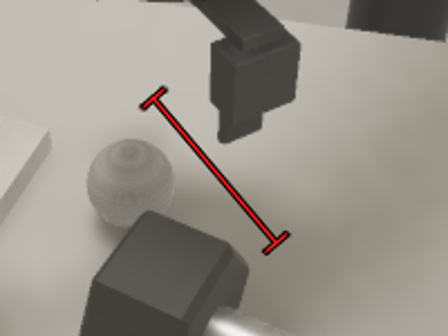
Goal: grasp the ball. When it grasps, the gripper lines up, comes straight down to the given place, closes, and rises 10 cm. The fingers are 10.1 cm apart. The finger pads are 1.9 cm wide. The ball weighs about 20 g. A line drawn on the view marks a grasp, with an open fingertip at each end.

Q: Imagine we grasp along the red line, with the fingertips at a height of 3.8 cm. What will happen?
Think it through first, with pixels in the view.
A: Open fingertips: [153, 98] and [276, 243]
Way in: clear.
Between the pads: nothing. They close 0.9 cm to the side of it.
Answer: The fingers miss it, and close on air.
